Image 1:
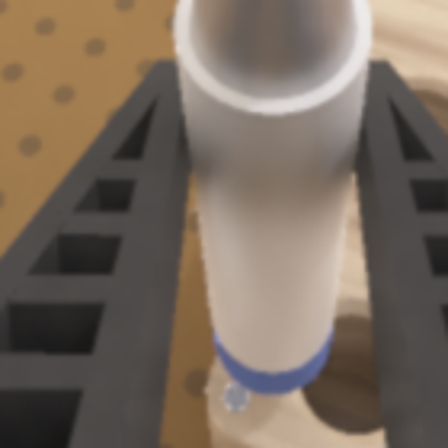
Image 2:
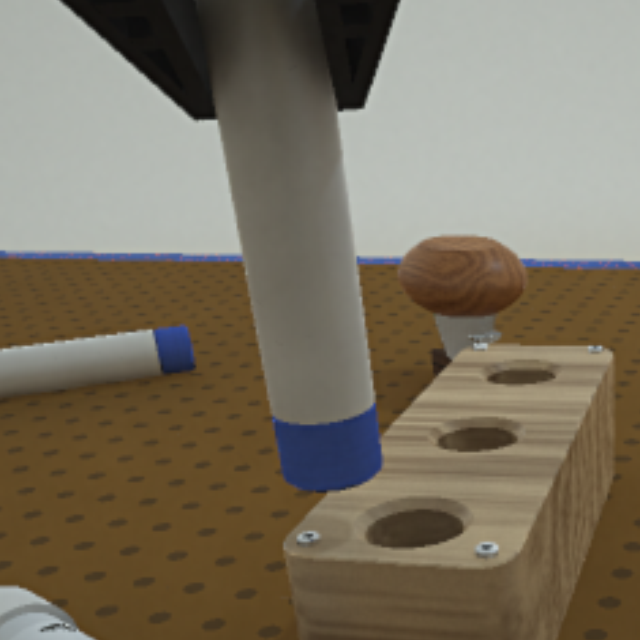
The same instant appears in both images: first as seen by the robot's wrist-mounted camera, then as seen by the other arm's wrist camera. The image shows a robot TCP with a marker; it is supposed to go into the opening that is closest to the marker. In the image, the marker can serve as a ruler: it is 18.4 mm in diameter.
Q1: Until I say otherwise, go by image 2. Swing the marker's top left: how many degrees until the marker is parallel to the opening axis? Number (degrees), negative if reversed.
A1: -1
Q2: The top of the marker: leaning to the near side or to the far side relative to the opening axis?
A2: Near side
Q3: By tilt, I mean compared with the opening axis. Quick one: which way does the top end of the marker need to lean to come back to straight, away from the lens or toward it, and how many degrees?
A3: Away from the lens, 2°
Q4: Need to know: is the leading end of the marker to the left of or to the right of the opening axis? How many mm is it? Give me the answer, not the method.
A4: 13.6 mm left
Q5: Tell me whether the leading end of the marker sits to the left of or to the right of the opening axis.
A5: Left
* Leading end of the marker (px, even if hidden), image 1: (272, 333)
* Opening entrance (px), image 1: (354, 368)
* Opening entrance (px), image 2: (413, 521)
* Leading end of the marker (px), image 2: (333, 472)
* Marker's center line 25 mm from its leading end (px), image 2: (313, 342)
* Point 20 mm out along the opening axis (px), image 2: (403, 421)
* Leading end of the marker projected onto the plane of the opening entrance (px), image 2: (341, 524)
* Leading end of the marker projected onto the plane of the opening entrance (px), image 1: (271, 356)
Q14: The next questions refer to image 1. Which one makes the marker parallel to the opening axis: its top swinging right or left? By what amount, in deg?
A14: 0°
